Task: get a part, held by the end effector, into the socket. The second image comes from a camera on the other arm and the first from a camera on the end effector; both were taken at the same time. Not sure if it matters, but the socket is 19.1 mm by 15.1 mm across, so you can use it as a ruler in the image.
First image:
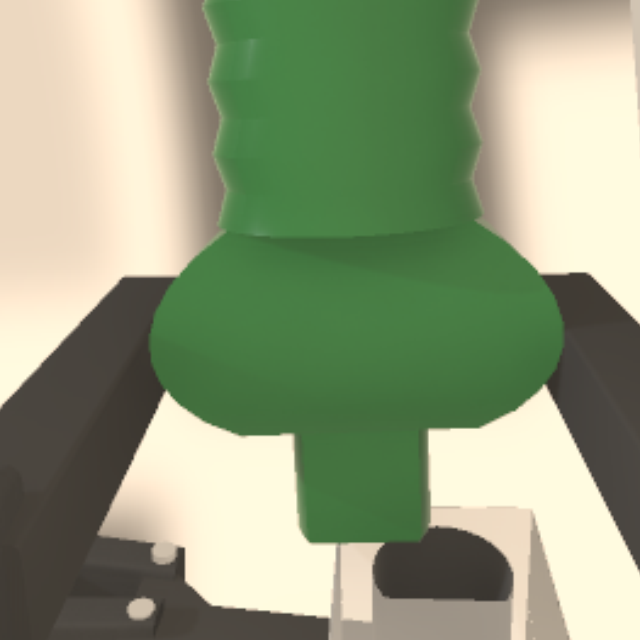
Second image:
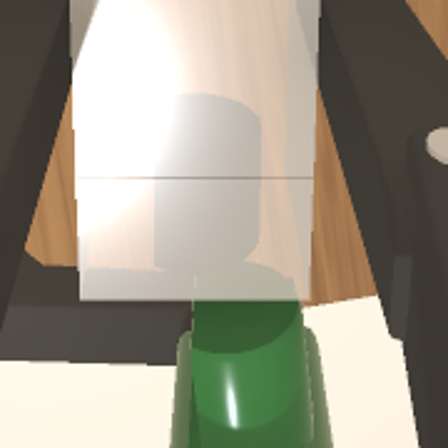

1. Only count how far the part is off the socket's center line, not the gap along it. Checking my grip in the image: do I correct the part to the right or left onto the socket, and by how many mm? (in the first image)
Right, 10.8 mm
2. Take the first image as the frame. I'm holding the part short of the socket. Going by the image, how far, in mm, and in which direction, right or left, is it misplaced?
10.8 mm, left
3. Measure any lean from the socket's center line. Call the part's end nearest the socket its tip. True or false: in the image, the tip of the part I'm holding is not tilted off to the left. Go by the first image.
True
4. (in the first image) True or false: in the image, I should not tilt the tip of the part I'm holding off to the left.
False
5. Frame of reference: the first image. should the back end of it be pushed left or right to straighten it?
right
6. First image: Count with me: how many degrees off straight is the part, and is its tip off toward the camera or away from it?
6 degrees, toward the camera.
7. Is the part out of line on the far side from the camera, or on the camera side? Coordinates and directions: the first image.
On the far side from the camera, 4.7 mm.
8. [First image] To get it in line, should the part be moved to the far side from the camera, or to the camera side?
To the camera side, 4.7 mm.
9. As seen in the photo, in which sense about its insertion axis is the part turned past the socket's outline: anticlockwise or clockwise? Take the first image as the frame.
anticlockwise
